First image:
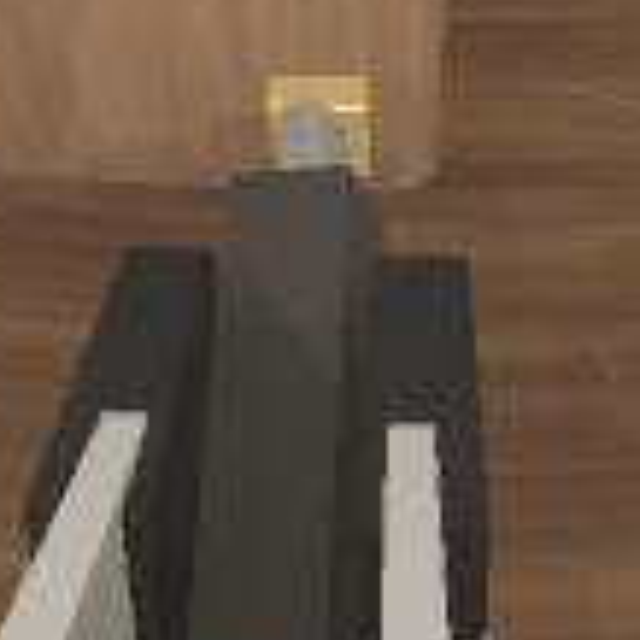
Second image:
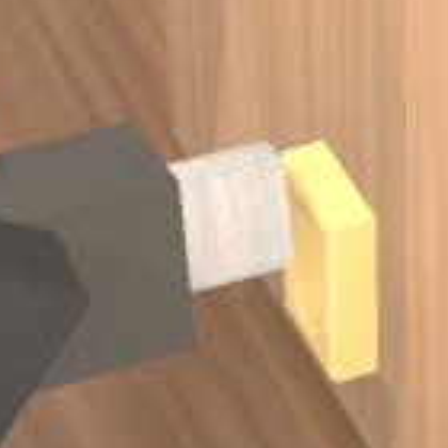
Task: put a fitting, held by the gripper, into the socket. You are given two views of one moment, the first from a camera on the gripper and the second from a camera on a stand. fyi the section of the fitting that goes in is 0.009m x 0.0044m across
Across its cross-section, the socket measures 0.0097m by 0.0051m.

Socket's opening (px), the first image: (320, 144)
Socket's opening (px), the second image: (304, 269)
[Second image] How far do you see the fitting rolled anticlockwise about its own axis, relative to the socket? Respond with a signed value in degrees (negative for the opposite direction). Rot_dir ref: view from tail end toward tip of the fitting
13
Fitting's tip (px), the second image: (278, 203)
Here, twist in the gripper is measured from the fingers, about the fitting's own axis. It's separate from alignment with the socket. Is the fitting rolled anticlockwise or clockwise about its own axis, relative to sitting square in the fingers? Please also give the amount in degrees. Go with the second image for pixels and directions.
13° anticlockwise
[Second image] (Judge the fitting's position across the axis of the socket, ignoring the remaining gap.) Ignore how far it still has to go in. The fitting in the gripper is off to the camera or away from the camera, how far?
To the camera, 4 mm.
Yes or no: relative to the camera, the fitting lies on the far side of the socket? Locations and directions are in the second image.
No
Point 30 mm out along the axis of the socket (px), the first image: (306, 447)
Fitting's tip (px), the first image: (315, 126)
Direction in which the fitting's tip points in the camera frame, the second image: [0.87, -0.20, 0.45]
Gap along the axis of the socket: 2 mm
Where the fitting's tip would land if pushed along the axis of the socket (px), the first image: (315, 110)
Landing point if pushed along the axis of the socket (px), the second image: (301, 196)
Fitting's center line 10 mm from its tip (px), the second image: (131, 241)
